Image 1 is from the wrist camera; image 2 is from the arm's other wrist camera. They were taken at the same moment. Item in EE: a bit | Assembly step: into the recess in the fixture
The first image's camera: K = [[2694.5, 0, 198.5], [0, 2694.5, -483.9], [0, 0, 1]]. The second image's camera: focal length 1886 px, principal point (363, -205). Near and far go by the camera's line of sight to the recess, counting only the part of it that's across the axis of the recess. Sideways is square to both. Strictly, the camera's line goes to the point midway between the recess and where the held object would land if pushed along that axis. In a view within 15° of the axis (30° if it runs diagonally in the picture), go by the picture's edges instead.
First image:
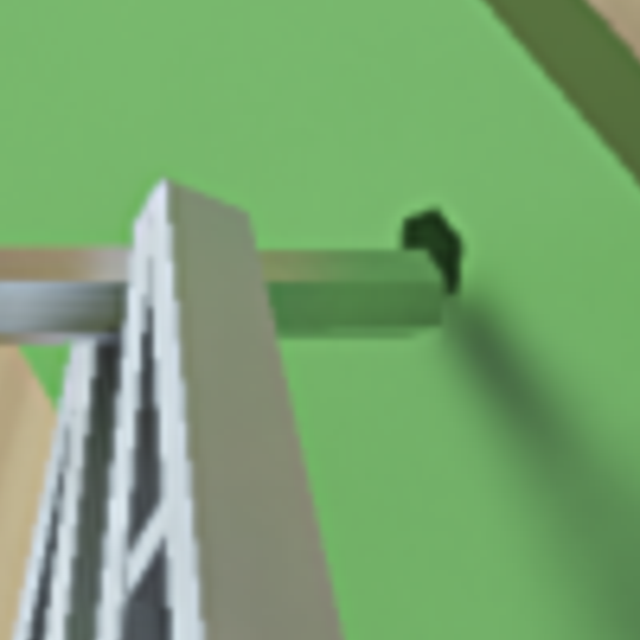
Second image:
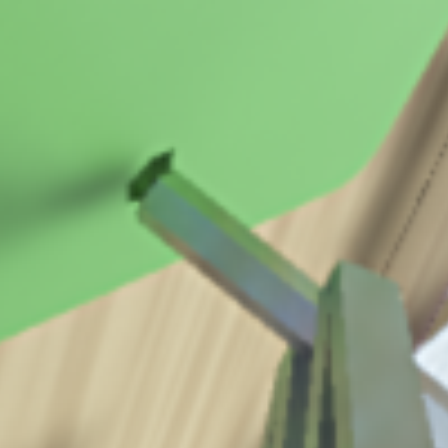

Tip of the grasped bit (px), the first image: (421, 293)
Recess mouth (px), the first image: (429, 255)
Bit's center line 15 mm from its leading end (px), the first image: (205, 294)
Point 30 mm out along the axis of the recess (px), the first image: (0, 287)
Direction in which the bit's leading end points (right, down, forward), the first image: [0.79, 0.17, 0.59]
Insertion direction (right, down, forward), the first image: [0.75, 0.13, 0.65]
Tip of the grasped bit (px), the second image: (153, 192)
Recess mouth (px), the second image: (150, 176)
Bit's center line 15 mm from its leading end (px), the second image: (305, 316)
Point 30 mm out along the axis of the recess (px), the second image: (441, 442)
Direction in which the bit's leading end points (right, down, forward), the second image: [-0.78, -0.53, 0.33]
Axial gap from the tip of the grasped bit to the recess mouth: 1.9 mm
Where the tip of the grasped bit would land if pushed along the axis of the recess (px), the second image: (136, 177)
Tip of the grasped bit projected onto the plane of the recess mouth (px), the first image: (445, 291)
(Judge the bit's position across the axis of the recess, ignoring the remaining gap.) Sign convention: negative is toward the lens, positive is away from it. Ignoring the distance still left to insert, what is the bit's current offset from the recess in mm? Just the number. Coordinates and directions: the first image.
-0.9
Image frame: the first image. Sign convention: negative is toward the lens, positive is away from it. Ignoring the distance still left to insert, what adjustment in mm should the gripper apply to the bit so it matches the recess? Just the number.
0.9
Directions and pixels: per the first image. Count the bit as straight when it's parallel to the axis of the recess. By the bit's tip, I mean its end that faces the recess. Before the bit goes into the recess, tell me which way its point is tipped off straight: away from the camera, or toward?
Toward
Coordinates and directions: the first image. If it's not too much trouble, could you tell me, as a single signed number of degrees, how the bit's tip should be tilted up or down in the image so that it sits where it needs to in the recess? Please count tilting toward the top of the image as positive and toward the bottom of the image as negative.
+3°
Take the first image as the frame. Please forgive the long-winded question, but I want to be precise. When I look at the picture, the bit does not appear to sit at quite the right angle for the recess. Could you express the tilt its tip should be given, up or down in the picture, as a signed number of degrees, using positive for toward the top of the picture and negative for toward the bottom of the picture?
+3°
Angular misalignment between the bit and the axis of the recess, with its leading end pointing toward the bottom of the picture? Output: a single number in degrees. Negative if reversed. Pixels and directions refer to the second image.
3
